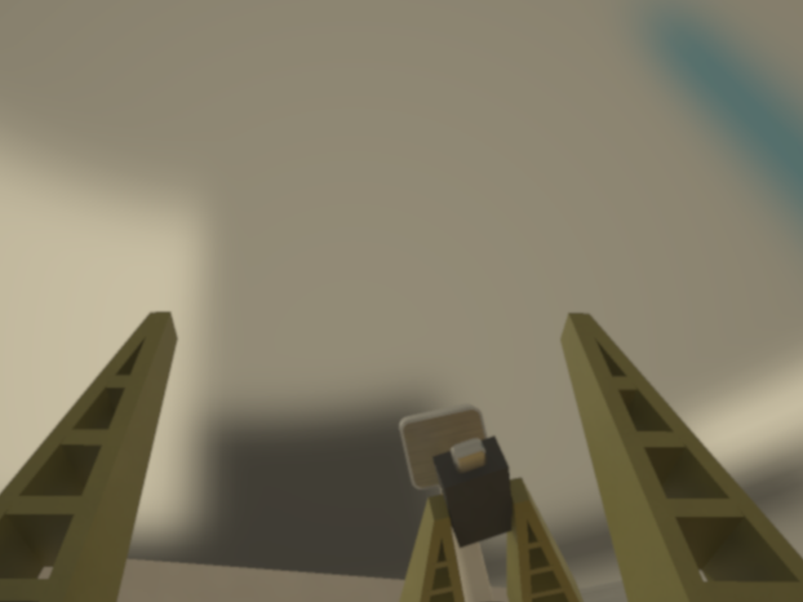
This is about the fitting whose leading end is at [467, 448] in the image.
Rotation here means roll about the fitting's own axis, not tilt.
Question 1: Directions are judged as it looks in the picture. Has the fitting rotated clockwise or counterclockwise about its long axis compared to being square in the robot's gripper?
Counterclockwise
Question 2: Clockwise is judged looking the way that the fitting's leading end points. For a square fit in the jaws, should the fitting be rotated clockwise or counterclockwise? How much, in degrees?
Counterclockwise, 6 degrees
